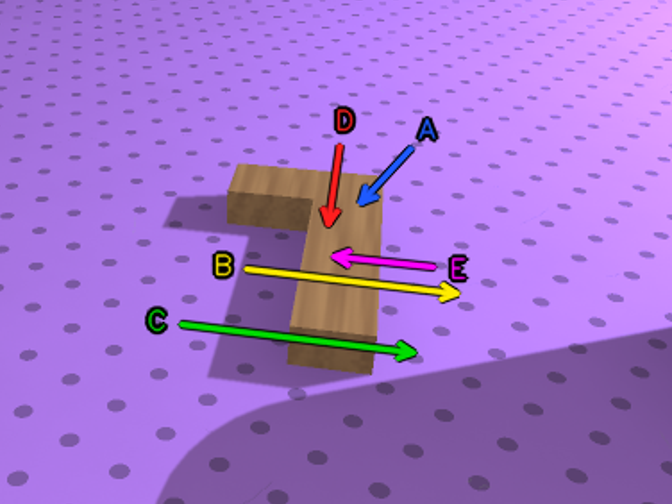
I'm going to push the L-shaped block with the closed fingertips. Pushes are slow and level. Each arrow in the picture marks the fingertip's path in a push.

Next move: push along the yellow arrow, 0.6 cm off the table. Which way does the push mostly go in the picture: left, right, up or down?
right

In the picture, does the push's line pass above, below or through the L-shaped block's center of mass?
Below it

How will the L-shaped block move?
It slides, and turns counterclockwise by about 50° (seen from above).
